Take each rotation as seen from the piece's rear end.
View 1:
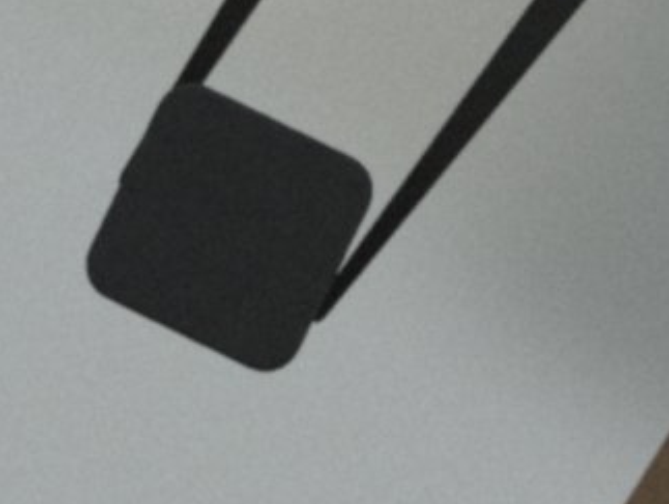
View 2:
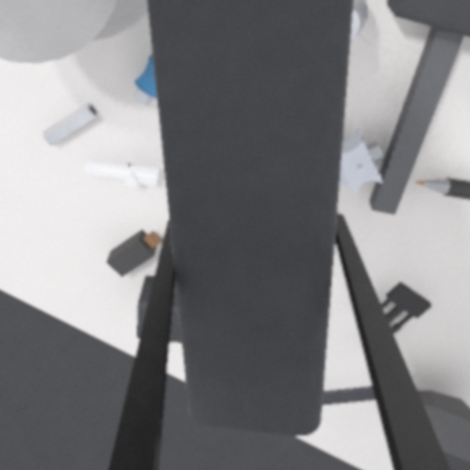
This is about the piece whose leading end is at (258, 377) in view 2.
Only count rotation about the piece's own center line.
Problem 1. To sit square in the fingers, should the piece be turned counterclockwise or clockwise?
counterclockwise

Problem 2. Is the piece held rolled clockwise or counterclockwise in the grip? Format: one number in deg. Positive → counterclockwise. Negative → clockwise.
-9.2

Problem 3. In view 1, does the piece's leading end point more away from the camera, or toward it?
toward
